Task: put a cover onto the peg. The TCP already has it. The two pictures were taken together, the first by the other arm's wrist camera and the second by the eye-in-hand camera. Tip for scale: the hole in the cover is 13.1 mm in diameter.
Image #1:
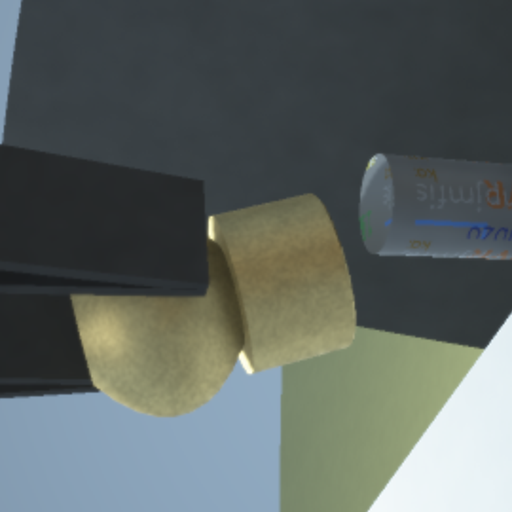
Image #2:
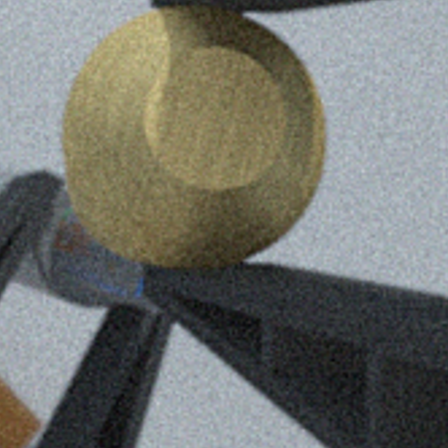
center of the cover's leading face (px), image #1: [329, 270]
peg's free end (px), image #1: [375, 203]
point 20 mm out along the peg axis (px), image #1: [222, 195]
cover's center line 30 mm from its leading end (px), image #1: [109, 326]
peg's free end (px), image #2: [176, 260]
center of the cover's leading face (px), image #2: [156, 172]
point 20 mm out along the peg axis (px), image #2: [248, 277]
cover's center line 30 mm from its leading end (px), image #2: [207, 125]
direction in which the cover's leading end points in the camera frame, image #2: [-0.22, 0.16, 0.96]
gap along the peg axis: 0.4 cm
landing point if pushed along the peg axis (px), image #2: [144, 171]
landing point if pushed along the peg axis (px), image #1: [355, 271]
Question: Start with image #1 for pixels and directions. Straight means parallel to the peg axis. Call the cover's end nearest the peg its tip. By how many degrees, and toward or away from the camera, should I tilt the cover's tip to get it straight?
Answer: 3 degrees, away from the camera.
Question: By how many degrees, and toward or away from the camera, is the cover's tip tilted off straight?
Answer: 3 degrees, toward the camera.
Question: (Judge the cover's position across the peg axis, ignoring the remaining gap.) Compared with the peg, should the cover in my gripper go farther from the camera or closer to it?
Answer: It should go closer to the camera.
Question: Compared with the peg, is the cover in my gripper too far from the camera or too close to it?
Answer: It's too far from the camera.
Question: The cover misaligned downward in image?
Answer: Yes
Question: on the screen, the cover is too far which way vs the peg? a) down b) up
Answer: a
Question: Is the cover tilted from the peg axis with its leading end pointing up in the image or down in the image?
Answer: up
